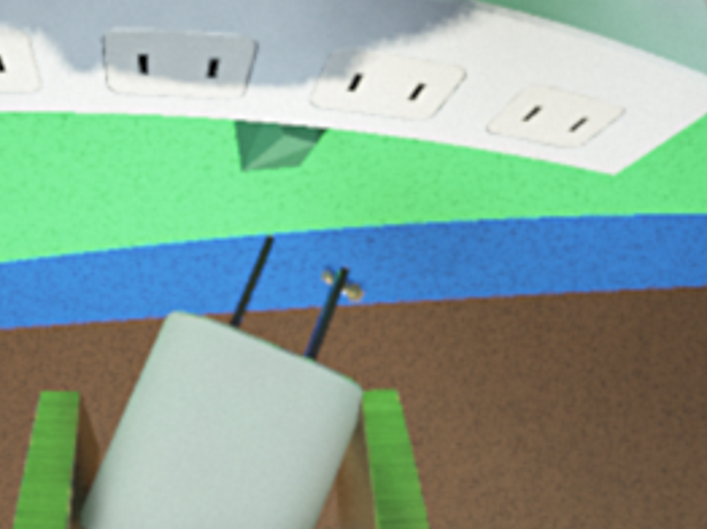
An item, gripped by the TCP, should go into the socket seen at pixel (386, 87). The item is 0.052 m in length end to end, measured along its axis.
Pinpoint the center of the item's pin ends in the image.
(306, 256)
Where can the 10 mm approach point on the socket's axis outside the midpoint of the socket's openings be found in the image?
(391, 132)
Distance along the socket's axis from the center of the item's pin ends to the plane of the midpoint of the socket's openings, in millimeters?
36.6 mm
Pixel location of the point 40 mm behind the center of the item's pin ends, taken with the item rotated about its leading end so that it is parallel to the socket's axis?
(305, 510)
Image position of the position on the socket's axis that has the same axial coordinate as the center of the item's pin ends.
(402, 268)
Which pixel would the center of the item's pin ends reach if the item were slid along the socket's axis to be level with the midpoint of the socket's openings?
(299, 67)
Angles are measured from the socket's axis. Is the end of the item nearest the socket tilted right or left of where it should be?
right
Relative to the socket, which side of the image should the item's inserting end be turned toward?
Left
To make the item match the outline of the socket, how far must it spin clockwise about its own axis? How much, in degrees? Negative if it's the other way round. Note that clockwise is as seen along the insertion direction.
4
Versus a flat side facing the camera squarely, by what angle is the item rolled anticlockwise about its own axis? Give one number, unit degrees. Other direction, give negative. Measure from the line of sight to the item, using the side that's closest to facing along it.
-2
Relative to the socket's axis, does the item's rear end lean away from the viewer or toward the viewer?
Toward
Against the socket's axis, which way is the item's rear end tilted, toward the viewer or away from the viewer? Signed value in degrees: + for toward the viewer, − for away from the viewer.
6
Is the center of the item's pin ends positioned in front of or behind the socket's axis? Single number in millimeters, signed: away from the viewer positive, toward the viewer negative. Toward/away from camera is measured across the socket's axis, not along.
-8.4
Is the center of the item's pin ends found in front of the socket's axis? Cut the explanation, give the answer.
Yes
